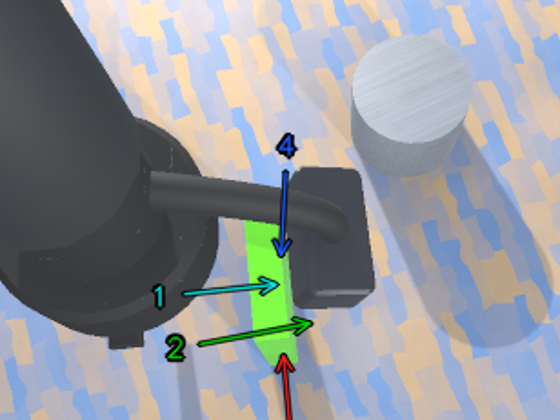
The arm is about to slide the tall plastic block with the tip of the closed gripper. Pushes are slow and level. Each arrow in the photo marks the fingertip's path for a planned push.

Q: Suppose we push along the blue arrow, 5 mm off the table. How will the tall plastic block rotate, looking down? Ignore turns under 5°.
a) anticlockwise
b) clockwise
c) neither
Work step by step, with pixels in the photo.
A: The push goes from [285, 172] to [281, 255].
In the photo, it goes mostly down.
The center of mass is at [273, 289]. Projected to the push's height, it's at [278, 304].
The push's line passes through the center of mass.
Pushing down, through the center of mass, slides it with almost no turn.
Answer: c
